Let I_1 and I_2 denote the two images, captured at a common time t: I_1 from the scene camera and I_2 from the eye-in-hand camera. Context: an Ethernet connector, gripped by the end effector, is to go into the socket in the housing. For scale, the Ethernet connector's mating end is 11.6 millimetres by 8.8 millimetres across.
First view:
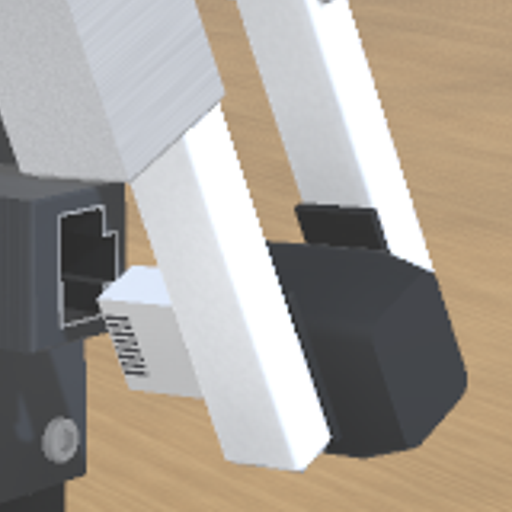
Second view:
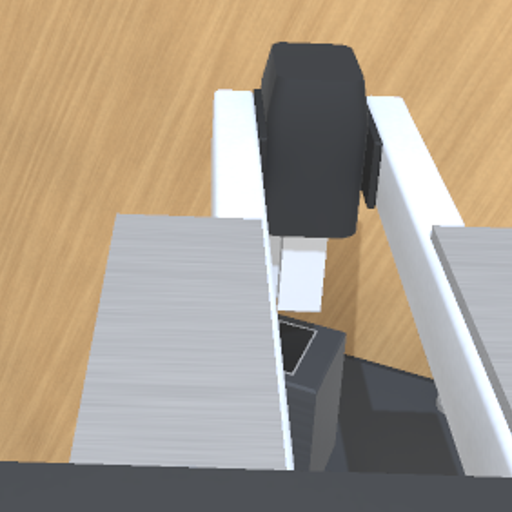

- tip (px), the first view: [129, 326]
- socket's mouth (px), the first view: [81, 265]
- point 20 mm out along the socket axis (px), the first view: [222, 287]
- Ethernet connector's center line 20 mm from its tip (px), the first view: [270, 342]
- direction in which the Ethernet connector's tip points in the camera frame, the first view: [-0.78, 0.07, 0.62]
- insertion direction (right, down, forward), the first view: [-0.79, 0.03, 0.61]
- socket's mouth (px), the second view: [283, 345]
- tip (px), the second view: [295, 290]
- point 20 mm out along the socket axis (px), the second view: [292, 232]
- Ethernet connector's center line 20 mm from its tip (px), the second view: [305, 180]
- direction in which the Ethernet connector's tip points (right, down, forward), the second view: [-0.04, 0.94, 0.35]
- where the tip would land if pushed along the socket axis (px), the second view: [292, 325]
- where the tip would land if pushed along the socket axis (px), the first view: [84, 319]
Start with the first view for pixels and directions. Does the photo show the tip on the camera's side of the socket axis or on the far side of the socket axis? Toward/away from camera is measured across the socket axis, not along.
far side
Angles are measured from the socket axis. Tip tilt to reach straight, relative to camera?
2° toward the camera.
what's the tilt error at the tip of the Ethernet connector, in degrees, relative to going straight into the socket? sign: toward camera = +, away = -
-2°
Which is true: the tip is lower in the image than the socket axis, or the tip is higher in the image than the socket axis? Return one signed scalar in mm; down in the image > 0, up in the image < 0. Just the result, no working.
5.7
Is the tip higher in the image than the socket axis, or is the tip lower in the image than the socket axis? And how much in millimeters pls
5.7 mm lower
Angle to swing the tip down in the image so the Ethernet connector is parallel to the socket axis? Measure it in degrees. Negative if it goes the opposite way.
-2
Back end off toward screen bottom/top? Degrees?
Toward screen top, 2°
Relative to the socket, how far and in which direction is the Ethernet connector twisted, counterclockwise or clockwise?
It's twisted 23° counterclockwise.
